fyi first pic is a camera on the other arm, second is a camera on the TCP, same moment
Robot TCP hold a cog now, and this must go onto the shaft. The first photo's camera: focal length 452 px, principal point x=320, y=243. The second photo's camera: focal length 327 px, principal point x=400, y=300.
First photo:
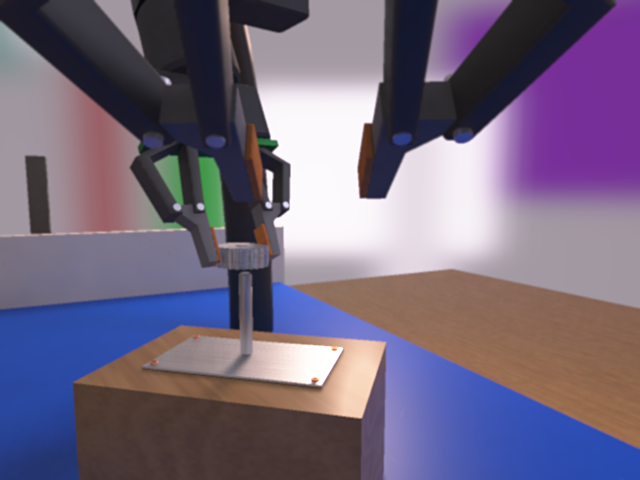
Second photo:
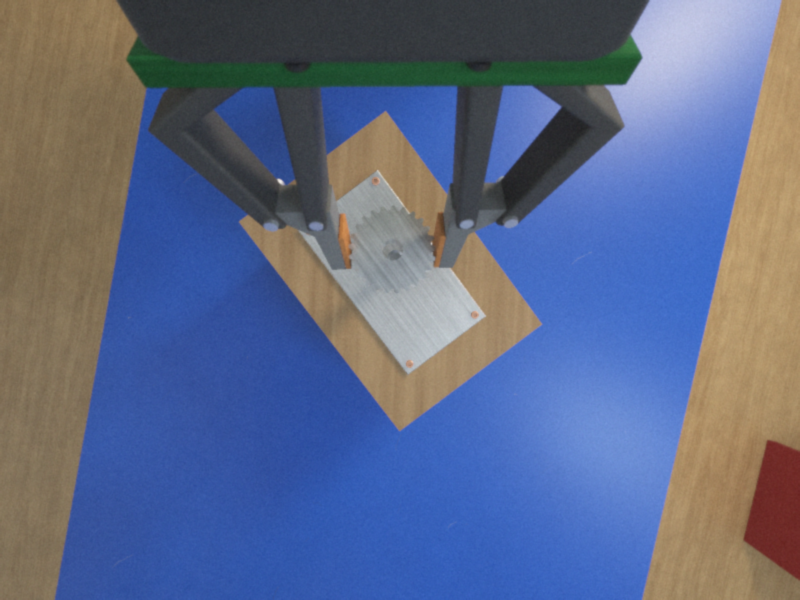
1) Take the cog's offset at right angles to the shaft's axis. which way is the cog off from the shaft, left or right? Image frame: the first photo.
left

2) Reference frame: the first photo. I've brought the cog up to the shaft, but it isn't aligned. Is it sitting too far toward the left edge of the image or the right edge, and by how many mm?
The left edge, 2.5 mm

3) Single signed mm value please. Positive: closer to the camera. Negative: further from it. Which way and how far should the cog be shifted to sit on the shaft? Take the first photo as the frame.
0.7

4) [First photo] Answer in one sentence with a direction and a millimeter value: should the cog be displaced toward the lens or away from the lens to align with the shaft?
It should be displaced 0.7 mm toward the lens.
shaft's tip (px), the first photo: x=245, y=272
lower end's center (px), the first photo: x=241, y=265
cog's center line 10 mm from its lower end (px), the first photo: x=241, y=250
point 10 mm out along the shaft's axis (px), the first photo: x=244, y=257
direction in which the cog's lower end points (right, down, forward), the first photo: [-0.03, 0.99, 0.10]
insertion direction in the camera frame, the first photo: [0.00, 0.99, 0.11]
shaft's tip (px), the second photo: x=395, y=258
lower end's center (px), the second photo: x=391, y=253
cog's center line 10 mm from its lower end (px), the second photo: x=392, y=250
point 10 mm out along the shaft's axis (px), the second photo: x=395, y=256
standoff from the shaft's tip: 5.0 mm
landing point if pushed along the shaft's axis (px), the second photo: x=391, y=254
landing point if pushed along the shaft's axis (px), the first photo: x=241, y=272
